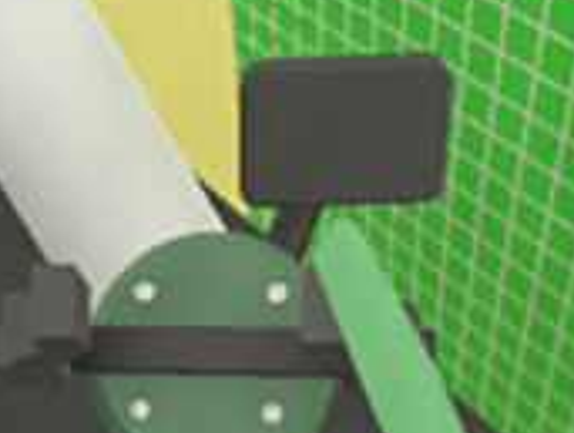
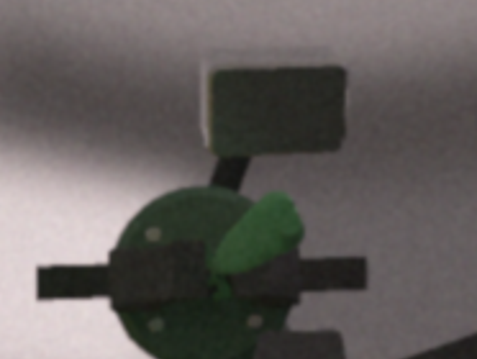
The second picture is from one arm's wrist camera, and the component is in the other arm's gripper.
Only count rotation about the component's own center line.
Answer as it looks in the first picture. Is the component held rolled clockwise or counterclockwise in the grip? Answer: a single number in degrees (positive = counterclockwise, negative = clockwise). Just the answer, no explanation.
-23
